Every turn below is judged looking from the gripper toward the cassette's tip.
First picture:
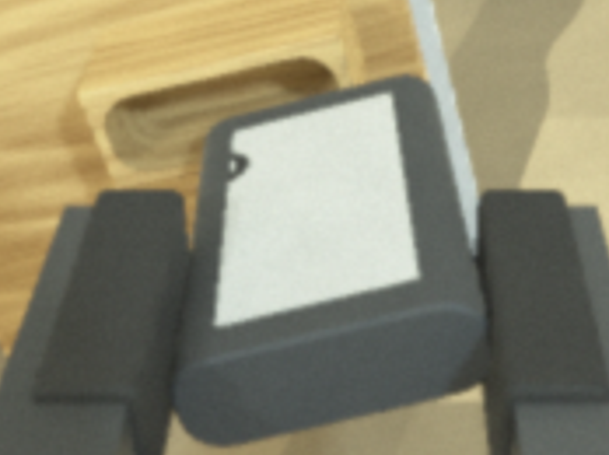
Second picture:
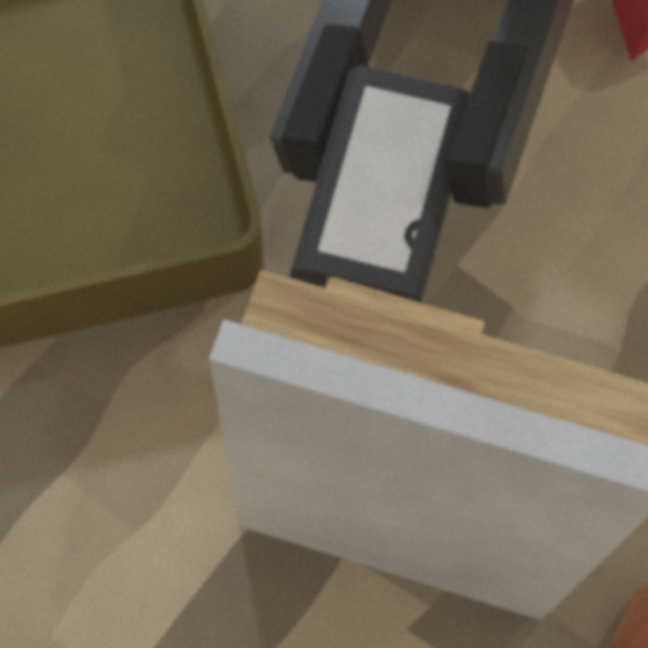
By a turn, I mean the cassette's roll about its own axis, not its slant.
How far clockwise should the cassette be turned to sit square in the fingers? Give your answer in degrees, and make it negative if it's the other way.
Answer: 14.2
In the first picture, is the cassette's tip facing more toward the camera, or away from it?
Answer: Away
